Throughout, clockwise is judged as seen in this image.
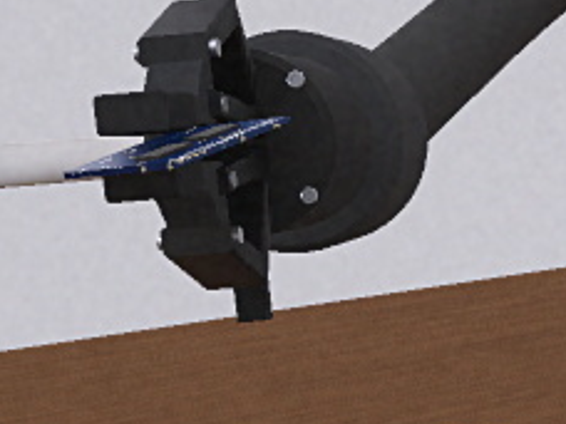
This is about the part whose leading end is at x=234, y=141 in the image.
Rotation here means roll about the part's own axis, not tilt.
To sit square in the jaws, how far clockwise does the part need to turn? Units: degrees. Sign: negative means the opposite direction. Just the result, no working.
15
